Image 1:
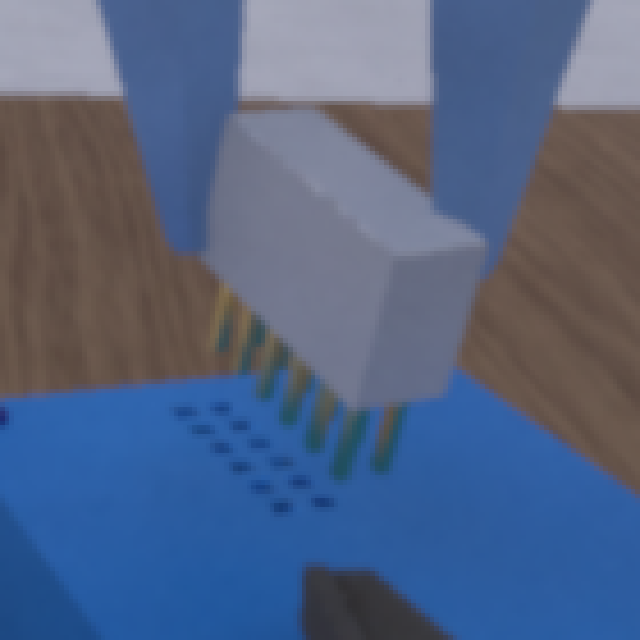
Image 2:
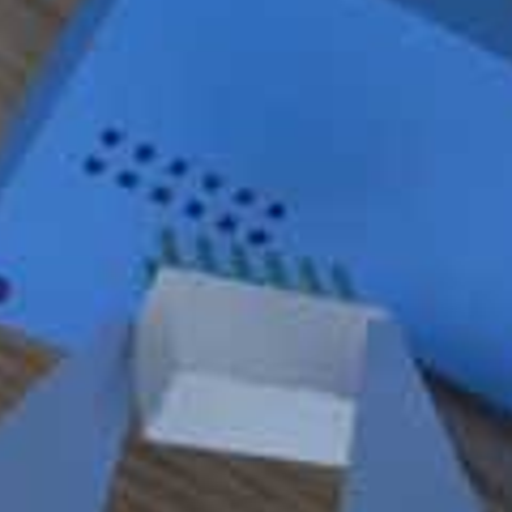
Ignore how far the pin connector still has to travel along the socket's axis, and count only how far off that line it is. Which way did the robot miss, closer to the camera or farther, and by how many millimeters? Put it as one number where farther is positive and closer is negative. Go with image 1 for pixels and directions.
-8.7 mm
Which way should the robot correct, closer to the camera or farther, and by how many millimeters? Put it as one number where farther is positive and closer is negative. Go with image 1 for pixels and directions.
+8.7 mm
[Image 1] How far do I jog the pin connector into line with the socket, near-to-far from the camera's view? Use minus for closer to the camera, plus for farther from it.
+8.7 mm
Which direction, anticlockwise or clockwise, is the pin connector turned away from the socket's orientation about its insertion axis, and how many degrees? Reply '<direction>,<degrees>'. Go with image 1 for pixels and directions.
anticlockwise,6
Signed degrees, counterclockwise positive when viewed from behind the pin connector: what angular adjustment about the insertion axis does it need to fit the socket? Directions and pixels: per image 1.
-6
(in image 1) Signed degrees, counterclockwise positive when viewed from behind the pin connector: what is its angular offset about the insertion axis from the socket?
+6
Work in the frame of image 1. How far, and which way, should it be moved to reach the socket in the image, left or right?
4.3 mm left
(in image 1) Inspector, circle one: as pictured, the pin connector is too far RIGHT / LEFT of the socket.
Right
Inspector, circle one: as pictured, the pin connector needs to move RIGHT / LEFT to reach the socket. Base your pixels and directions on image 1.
Left
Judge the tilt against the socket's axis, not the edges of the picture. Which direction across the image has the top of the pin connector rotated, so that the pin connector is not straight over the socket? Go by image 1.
Right
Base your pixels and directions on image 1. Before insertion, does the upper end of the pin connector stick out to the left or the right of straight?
right
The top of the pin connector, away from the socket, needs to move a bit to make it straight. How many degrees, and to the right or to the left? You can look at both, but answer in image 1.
6° to the left
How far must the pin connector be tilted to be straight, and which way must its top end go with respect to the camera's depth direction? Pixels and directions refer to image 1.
9 degrees, top end away from the camera
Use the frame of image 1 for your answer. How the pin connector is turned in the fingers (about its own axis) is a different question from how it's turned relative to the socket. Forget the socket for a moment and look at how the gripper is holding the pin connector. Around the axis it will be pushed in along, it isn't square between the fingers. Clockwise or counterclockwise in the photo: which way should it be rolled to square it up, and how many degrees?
counterclockwise, 29 degrees
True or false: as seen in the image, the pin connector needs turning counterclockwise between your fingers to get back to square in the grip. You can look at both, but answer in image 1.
True
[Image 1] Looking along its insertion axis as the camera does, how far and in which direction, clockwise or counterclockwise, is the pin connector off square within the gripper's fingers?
It's 29° clockwise off square in the fingers.
